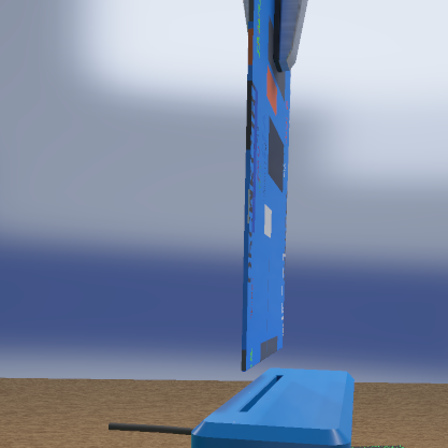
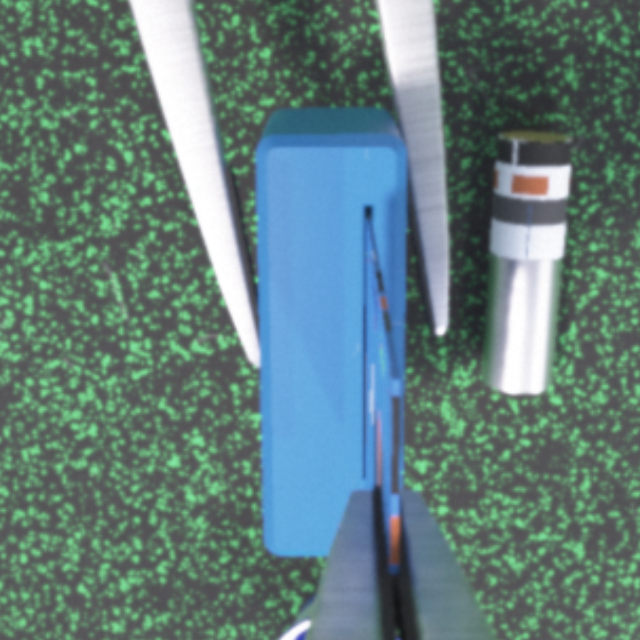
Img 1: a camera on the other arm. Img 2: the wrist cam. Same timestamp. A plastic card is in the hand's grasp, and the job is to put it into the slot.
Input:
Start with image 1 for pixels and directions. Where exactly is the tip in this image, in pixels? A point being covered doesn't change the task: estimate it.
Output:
(265, 357)
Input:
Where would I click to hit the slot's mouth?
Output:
(264, 389)
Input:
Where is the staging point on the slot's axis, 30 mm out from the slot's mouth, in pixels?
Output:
(267, 259)
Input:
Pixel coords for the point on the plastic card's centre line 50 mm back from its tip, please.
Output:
(271, 131)
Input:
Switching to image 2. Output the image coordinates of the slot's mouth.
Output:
(367, 346)
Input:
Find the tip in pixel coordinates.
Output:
(368, 358)
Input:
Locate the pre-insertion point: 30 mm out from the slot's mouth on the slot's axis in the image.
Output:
(374, 403)
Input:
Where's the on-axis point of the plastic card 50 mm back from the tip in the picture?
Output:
(380, 472)
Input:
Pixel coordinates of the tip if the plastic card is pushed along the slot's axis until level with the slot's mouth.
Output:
(366, 345)
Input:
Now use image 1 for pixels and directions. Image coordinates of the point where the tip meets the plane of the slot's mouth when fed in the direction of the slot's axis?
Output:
(264, 389)
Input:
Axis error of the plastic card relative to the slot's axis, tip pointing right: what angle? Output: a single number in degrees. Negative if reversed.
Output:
0
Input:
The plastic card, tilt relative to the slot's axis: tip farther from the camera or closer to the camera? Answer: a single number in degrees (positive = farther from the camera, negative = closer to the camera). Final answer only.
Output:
0
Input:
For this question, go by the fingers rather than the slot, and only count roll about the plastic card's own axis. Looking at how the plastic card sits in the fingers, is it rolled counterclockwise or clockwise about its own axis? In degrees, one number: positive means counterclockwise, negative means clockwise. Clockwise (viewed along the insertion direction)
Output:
0
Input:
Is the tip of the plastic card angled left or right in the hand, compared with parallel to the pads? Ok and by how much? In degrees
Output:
0°
